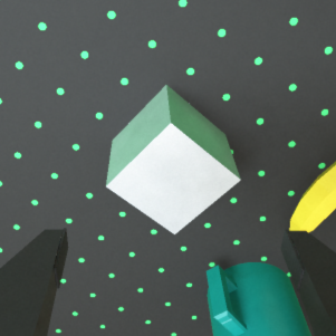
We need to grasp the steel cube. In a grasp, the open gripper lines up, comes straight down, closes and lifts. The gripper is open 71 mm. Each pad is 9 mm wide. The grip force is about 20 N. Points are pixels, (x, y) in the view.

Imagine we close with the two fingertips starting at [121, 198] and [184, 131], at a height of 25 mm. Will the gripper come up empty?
Yes
